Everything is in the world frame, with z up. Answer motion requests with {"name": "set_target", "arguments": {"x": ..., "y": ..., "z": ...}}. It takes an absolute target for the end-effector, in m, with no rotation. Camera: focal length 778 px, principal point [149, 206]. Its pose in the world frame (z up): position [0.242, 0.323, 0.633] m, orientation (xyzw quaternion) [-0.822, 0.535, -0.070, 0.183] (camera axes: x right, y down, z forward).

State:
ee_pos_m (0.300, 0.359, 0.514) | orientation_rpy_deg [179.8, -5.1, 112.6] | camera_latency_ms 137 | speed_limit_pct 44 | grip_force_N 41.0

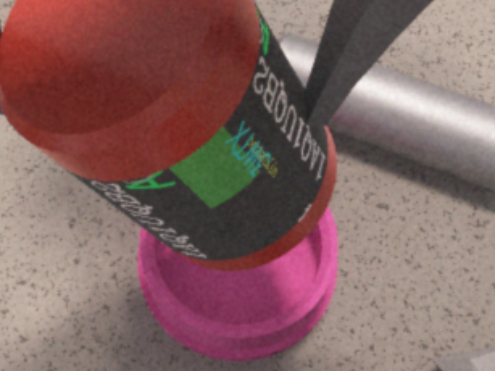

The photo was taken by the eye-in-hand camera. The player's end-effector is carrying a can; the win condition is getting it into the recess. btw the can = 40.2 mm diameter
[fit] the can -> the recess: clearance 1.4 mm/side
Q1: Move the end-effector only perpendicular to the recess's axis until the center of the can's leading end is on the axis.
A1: {"name": "set_target", "arguments": {"x": 0.301, "y": 0.360, "z": 0.514}}

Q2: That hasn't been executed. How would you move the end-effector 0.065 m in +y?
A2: {"name": "set_target", "arguments": {"x": 0.300, "y": 0.424, "z": 0.514}}
